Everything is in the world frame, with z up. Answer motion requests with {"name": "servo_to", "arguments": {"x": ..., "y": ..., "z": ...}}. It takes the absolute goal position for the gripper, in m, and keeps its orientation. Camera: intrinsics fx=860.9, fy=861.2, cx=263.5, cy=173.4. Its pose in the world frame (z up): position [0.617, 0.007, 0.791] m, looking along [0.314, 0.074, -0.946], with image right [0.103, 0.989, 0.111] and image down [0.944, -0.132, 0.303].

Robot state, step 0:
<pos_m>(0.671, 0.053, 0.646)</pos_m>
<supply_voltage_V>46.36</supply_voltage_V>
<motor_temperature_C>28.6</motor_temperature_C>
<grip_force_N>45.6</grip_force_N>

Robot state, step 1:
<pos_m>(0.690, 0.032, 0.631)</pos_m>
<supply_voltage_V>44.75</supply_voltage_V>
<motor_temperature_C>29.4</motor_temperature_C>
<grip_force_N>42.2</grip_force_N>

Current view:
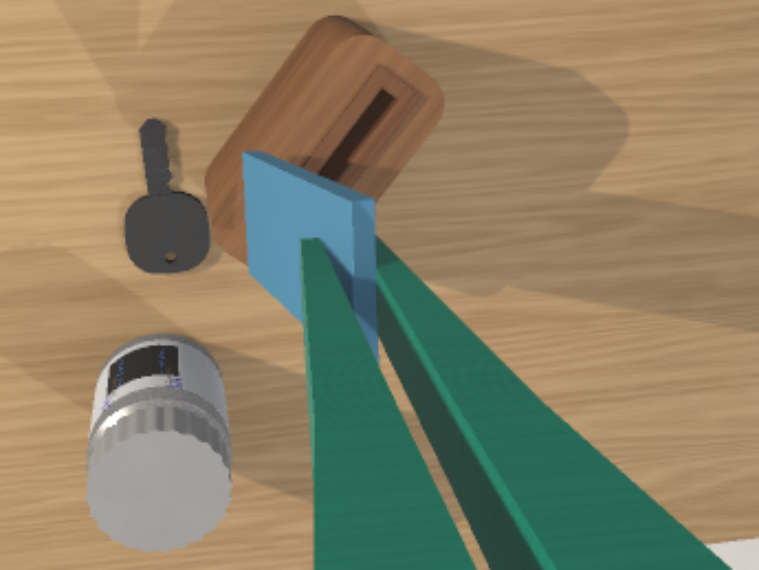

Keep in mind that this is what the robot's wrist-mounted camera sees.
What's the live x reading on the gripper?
0.690 m
